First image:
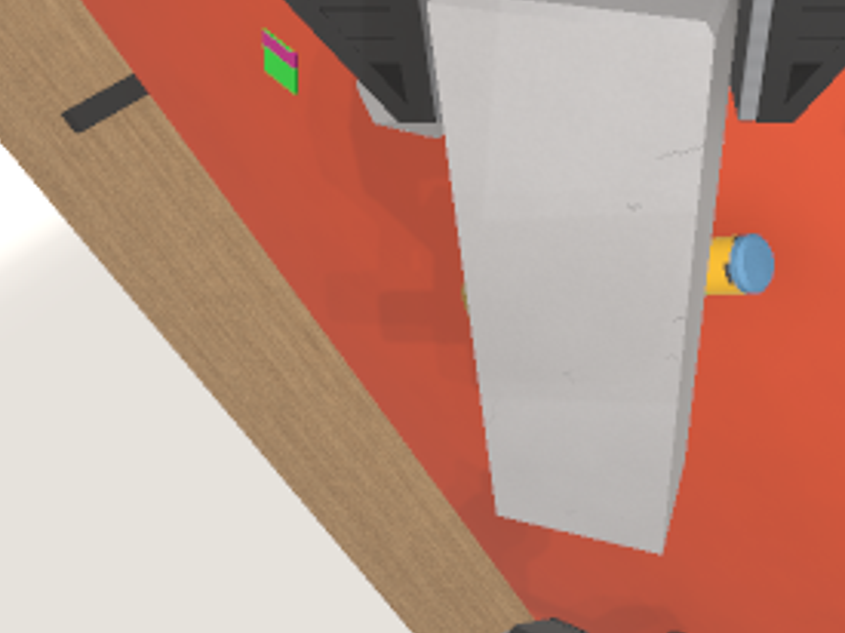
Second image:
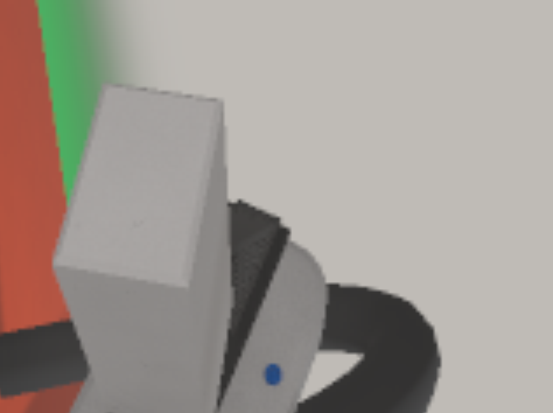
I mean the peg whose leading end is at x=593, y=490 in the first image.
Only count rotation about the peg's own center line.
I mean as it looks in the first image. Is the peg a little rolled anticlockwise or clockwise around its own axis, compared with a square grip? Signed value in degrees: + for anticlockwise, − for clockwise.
-15
